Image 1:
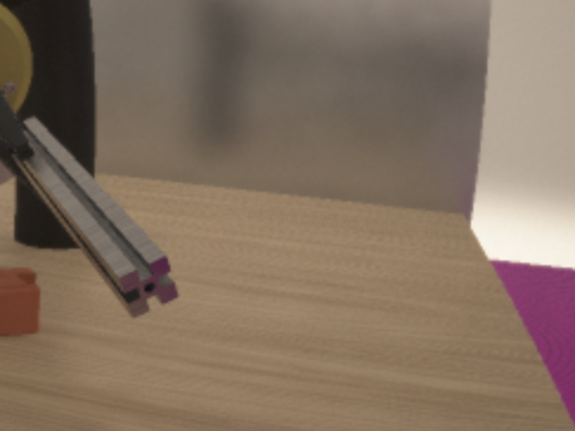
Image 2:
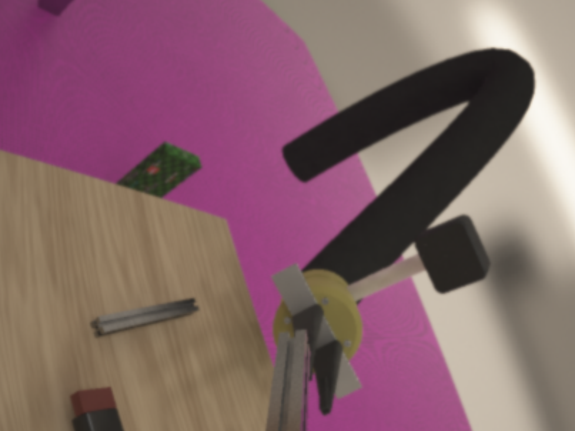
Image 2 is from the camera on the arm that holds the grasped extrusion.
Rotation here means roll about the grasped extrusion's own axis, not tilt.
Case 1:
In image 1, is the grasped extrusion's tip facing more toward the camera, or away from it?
Toward

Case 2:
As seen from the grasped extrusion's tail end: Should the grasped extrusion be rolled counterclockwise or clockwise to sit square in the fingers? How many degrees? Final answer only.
8.7 degrees clockwise

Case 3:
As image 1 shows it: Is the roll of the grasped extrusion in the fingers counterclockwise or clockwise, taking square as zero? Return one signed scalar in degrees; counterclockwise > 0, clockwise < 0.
-8.7

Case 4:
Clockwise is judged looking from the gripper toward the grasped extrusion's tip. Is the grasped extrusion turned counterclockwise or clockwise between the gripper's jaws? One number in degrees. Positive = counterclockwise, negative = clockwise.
8.7
